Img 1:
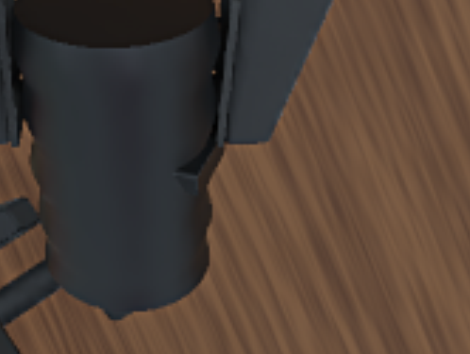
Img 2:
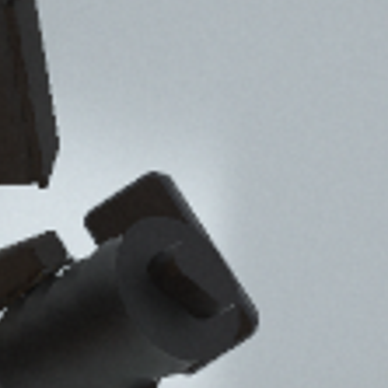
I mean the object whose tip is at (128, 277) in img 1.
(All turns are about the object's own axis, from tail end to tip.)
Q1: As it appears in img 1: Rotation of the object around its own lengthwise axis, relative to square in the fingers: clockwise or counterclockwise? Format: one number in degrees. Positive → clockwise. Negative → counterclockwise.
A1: 26
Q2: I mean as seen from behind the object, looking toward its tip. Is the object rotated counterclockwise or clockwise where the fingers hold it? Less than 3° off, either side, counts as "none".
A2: clockwise
